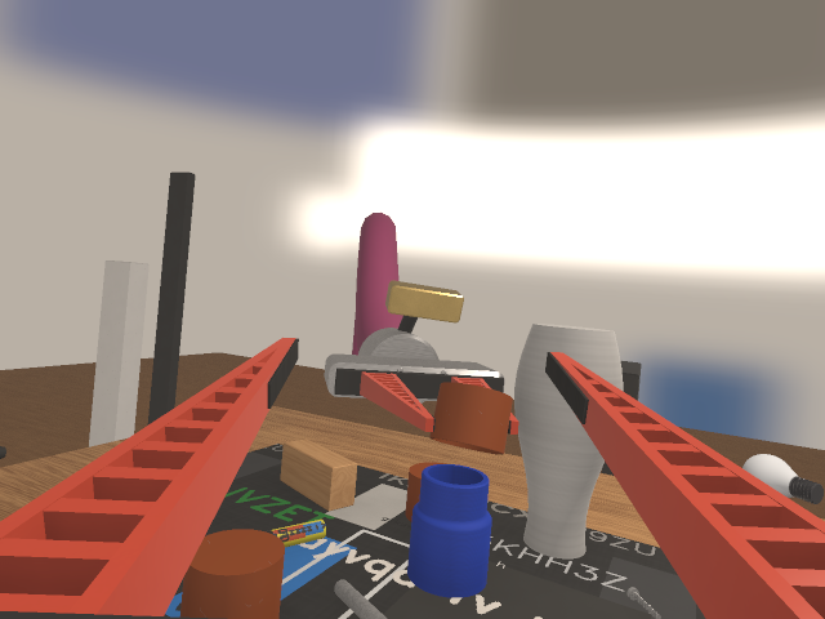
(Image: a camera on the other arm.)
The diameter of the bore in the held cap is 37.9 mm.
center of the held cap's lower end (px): [466, 446]
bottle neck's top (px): [455, 474]
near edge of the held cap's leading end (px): [468, 444]
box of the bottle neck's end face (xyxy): [423, 464, 488, 486]
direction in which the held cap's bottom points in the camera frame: [-0.22, 0.93, -0.31]
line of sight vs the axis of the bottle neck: 72°
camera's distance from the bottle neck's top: 29.7 cm
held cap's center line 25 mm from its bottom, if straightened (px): [470, 400]
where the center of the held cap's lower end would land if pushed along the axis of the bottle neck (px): [464, 472]
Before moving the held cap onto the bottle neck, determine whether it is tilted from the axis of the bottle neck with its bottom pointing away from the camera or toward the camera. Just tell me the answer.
toward
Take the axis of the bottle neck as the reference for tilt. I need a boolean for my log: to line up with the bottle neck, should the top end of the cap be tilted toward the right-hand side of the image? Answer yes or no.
no
